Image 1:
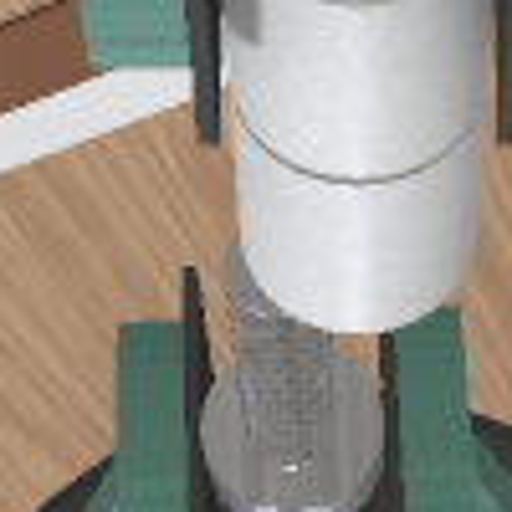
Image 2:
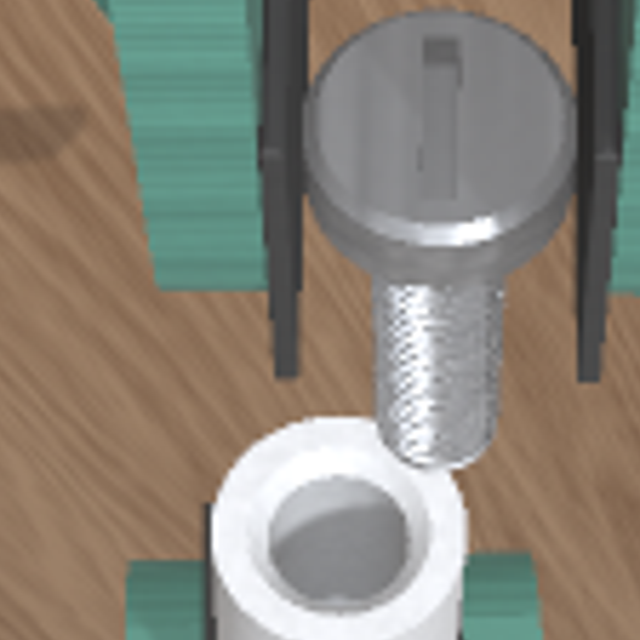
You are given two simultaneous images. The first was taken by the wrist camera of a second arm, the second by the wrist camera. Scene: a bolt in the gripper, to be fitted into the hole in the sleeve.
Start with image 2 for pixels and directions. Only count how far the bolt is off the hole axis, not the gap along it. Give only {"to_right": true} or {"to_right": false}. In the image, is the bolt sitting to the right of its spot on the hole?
{"to_right": true}
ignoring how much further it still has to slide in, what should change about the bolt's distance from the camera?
make it closer
